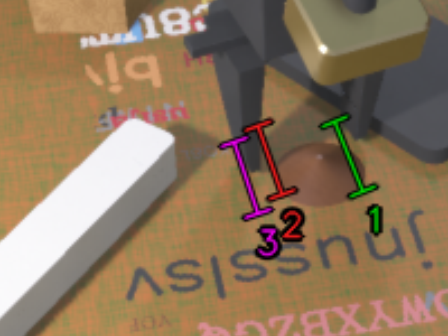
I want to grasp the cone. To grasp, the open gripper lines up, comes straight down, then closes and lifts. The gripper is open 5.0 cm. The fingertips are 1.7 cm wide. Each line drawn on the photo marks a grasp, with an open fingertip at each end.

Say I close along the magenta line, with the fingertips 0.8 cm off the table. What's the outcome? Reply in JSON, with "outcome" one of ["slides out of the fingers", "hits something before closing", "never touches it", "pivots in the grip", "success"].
{"outcome": "never touches it"}
